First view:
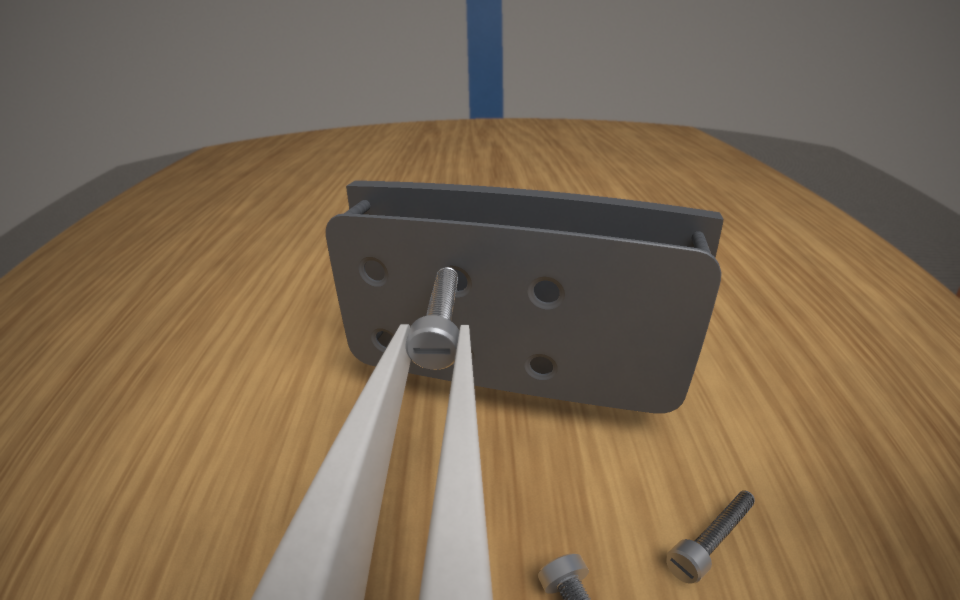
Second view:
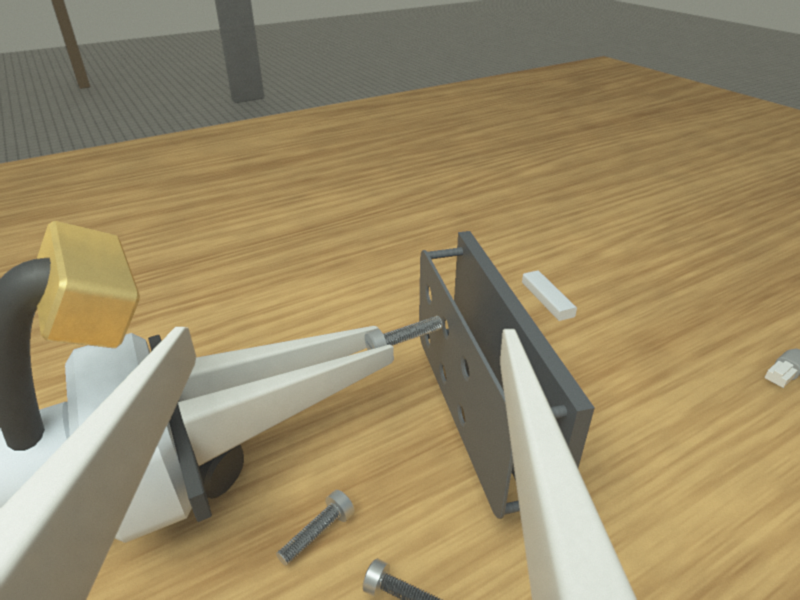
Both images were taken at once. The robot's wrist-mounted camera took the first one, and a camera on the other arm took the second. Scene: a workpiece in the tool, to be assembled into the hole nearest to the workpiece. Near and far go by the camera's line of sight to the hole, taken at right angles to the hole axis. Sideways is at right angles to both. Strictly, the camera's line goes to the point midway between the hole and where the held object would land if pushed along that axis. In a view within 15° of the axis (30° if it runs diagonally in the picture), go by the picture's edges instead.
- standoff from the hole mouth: 3.1 mm
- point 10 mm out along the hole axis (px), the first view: (445, 295)
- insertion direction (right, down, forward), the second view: [0.97, -0.14, 0.19]
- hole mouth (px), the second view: (445, 328)
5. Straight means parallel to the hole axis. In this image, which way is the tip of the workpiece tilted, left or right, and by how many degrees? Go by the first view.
Left, 11.8 degrees
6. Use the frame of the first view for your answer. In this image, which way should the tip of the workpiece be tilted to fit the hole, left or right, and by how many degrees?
Right, 11.8 degrees
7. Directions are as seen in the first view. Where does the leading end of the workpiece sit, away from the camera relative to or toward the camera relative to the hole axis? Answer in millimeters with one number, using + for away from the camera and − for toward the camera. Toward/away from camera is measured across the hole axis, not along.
-2.3
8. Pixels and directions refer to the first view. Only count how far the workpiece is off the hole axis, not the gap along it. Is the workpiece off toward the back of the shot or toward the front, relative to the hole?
Toward the front
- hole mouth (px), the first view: (454, 281)
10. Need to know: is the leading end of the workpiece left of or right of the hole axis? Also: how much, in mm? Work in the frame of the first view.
left, 3.2 mm
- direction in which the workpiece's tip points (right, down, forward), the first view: [0.05, -0.55, 0.84]
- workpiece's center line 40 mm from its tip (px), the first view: (432, 347)
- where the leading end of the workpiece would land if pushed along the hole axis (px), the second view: (444, 321)
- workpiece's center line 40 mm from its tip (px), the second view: (372, 345)
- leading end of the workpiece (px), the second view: (439, 322)
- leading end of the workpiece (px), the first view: (447, 276)
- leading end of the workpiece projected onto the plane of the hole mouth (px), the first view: (450, 272)
